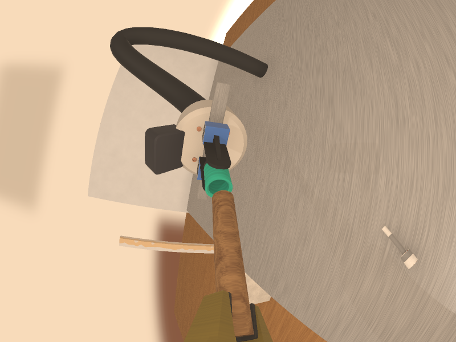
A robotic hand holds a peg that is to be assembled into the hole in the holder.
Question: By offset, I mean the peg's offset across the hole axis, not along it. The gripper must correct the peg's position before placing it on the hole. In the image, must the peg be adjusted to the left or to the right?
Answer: To the left
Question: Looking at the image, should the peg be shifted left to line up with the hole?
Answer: Yes
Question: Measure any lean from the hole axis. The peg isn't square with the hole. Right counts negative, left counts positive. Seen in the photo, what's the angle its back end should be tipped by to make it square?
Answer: -3°
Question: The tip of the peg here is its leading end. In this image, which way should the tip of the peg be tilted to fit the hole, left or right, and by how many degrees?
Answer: Left, 3 degrees
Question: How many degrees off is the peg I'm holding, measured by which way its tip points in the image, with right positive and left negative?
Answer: 3°
